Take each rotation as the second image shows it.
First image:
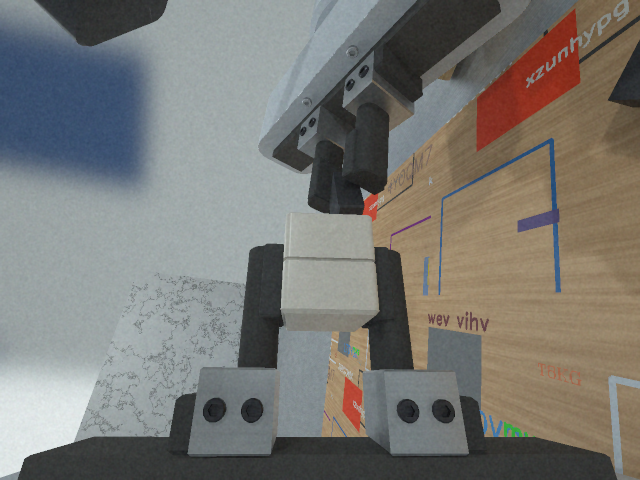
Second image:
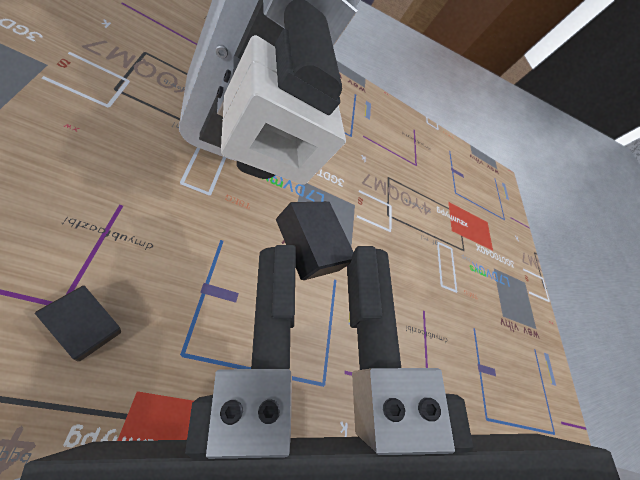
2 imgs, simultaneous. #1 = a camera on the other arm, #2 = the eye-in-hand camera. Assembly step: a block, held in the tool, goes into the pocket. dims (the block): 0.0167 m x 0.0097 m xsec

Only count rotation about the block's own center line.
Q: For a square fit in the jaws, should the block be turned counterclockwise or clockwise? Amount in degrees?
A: Counterclockwise, 33.8°
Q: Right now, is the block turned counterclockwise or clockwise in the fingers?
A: Clockwise
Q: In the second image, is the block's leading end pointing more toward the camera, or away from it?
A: Away
